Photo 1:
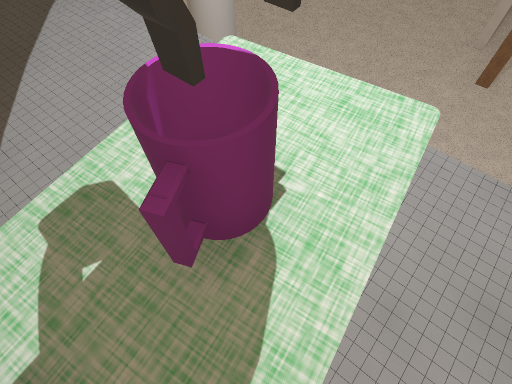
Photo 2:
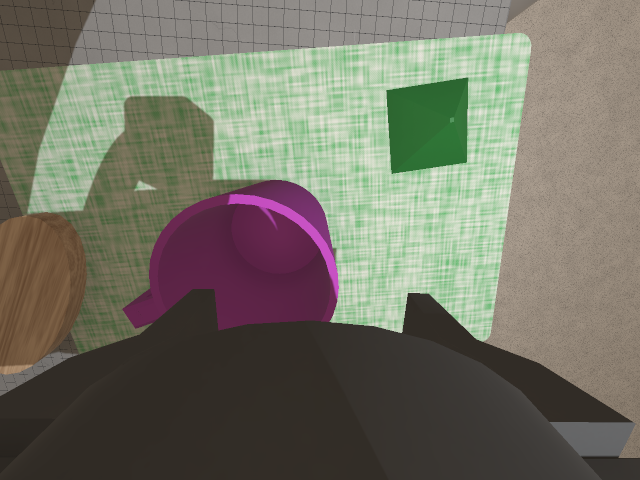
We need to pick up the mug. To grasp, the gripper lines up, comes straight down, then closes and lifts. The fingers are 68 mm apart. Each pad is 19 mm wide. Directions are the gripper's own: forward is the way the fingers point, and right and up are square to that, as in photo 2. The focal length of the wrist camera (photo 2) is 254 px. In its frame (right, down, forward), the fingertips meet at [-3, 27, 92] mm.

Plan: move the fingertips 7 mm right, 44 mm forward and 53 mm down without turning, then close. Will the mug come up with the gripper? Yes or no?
No
